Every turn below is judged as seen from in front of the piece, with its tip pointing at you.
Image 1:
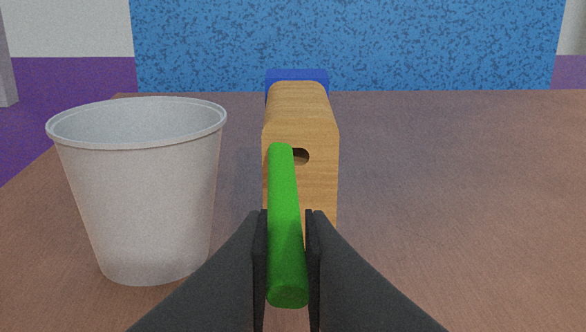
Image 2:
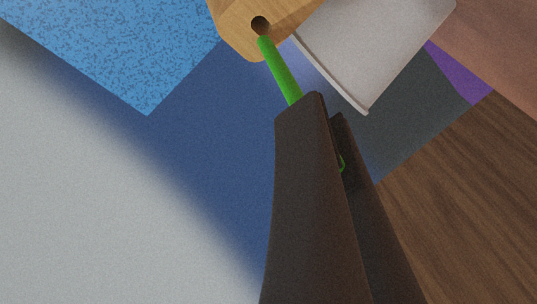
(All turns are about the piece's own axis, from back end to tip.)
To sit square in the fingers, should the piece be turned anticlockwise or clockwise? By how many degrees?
clockwise, 8°
